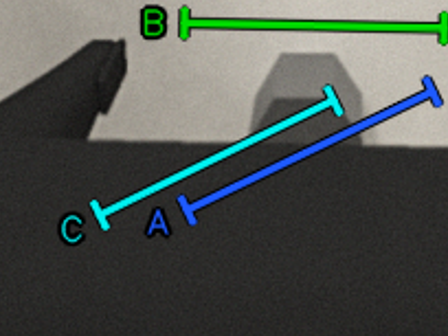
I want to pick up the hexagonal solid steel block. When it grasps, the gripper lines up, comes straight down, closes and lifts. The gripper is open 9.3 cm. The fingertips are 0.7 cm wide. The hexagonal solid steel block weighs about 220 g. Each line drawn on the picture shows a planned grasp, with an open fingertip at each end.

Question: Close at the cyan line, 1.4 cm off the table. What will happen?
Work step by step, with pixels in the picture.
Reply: Open fingertips: (99, 215) and (333, 100)
Way in: a finger hits the hexagonal solid steel block at (338, 133).
Answer: A finger hits the hexagonal solid steel block on the way in.
